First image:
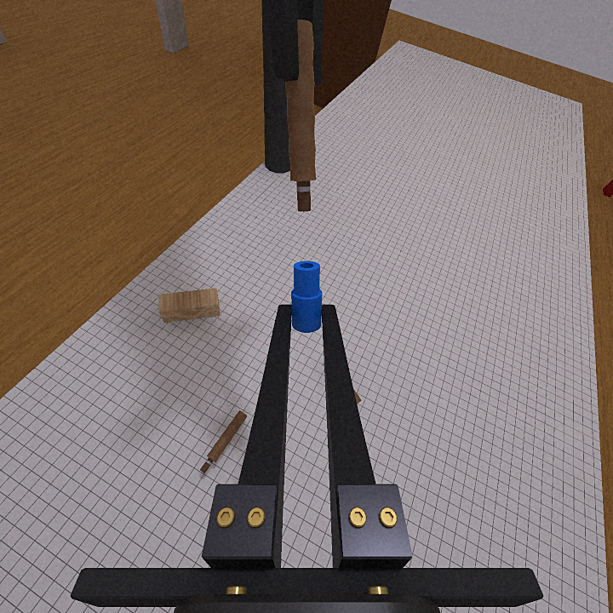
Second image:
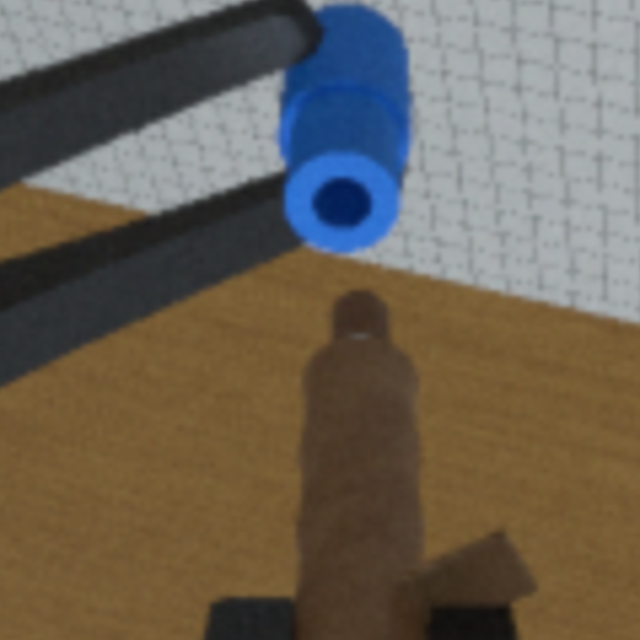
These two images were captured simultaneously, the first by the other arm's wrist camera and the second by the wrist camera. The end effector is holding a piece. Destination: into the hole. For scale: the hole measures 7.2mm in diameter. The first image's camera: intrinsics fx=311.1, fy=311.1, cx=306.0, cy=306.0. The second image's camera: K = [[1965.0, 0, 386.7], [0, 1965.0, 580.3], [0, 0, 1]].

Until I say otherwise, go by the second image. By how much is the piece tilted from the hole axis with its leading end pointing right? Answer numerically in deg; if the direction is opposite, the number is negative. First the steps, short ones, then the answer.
Leading end at (360, 314)
50 mm back along its center line: (360, 613)
If it were straight, that would be at (355, 632)
The difference has a component of 4.4 px right
At about 11.22 px/mm, that's 4.4 / 11.22 = 0.4 mm
Its rear end leans asin(0.4 / 50) = 0° that way
Answer: 0
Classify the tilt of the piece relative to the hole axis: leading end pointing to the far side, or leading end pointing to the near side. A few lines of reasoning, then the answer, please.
If it were straight, the piece would be seen about 34° from end-on
It's seen about 32° from end-on
Its rear end leans 34 - 32 = 2° to the near side, so its leading end points to the far side
Answer: Far side
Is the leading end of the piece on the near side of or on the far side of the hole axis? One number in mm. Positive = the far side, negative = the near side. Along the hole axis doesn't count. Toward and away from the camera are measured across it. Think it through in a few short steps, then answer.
The second image: leading end at (360, 314), hole at (342, 203)
The first image: leading end at (304, 210), hole at (306, 265)
Let g be the gap along the axis, d the offset away from the second image's camera, and s the offset to the right in the second image
s ≈ 2.2 mm
In the second image it looks 11.7 mm out along the axis: 0.52 g + 0.85 d - 0.01 s = 11.7
In the first image it looks 26.4 mm out along the axis: 0.93 g - 0.18 d + 0.31 s = 26.4
Solving: g = 27.1 mm, d = -2.8 mm
Answer: -2.8
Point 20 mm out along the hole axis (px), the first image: (306, 226)
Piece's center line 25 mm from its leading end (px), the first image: (302, 153)
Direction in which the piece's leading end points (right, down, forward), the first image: [0.03, 0.89, 0.45]
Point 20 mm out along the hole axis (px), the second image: (339, 298)
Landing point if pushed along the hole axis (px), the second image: (361, 184)
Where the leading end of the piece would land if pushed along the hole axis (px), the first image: (304, 263)
